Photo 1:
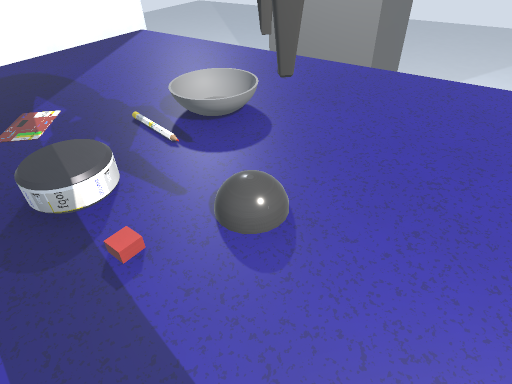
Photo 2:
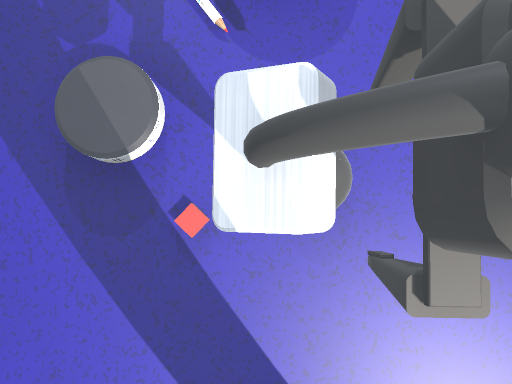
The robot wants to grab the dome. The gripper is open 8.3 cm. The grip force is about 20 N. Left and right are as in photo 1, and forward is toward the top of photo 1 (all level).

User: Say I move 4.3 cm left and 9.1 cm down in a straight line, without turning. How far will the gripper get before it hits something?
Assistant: All the way
